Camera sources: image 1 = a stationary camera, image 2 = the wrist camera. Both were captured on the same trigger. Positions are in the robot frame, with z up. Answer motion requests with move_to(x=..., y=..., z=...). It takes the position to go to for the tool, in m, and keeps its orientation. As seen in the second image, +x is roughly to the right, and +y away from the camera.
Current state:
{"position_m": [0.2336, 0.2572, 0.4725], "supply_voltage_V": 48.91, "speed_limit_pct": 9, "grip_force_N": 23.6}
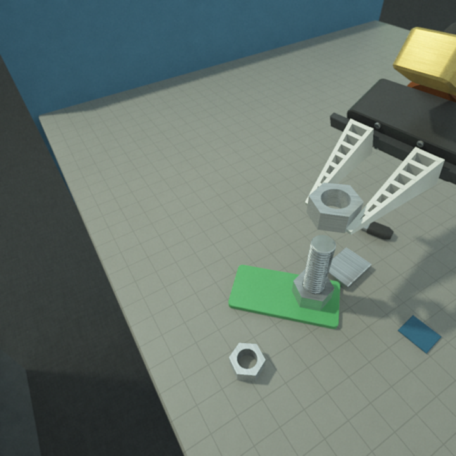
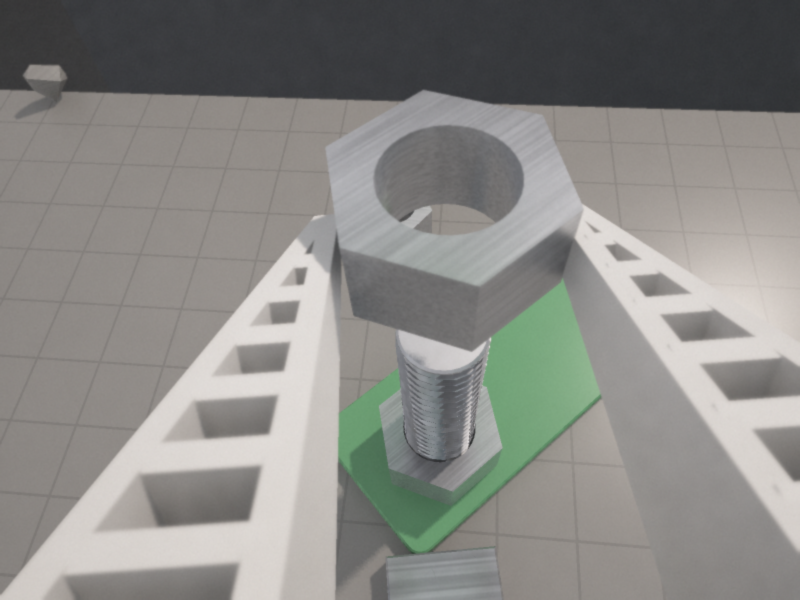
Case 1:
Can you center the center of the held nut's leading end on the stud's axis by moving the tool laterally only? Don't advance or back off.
move_to(x=0.2338, y=0.2592, z=0.4725)
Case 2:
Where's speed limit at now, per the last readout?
9%
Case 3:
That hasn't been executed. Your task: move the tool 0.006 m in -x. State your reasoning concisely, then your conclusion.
Now at [0.2336, 0.2572, 0.4725]
Move by [-0.0060, 0.0000, 0.0000]
x: 0.2336 - 0.0060 = 0.2276
y: 0.2572 + 0.0000 = 0.2572
z: 0.4725 + 0.0000 = 0.4725
=> move_to(x=0.2276, y=0.2572, z=0.4725)
